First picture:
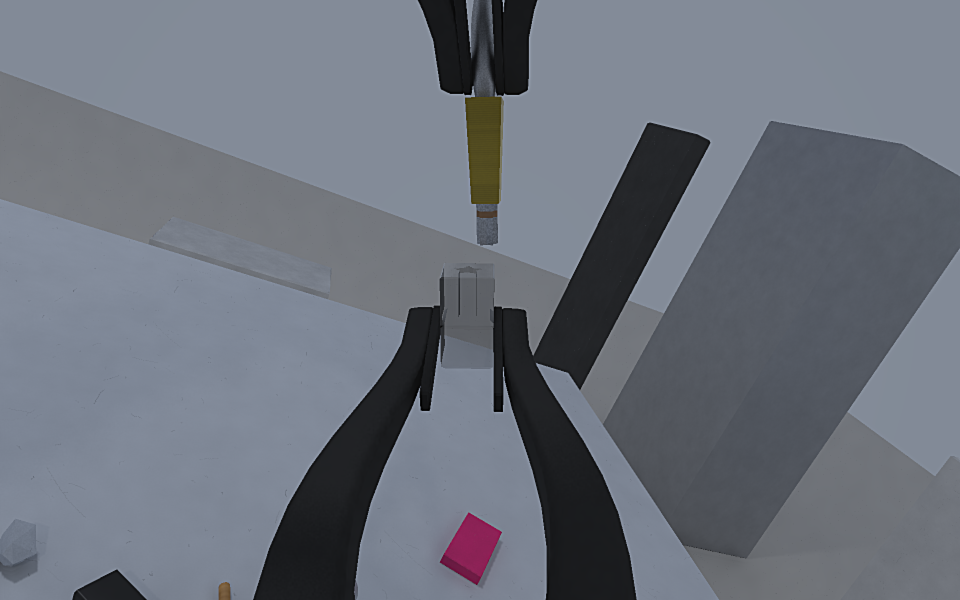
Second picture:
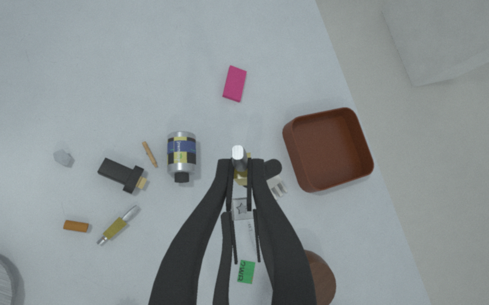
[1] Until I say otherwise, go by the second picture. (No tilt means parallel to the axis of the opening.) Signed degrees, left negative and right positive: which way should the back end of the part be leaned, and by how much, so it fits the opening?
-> +2°

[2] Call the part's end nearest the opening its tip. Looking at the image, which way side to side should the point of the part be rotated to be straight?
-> Left

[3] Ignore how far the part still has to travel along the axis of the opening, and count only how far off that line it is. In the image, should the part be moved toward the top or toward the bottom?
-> Bottom

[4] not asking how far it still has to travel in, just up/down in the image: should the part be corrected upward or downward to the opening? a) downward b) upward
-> a

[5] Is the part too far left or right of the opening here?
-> right

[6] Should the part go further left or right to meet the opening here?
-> left

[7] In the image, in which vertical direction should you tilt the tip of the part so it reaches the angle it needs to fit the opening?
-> Up
